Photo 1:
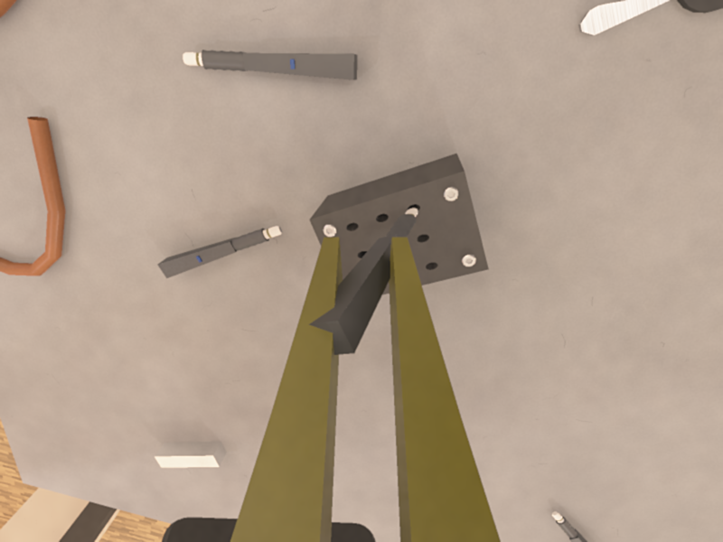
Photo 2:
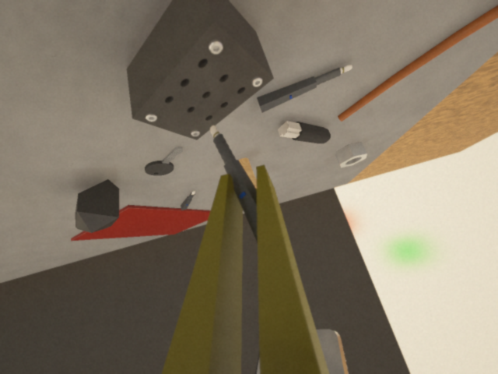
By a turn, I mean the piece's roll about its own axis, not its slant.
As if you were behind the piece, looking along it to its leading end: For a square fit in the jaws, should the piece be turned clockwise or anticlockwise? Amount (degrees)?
24.3° clockwise
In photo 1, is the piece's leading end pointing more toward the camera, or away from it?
away
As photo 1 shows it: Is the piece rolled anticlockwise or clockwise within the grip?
anticlockwise
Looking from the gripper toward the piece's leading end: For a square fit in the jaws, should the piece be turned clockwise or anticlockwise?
clockwise
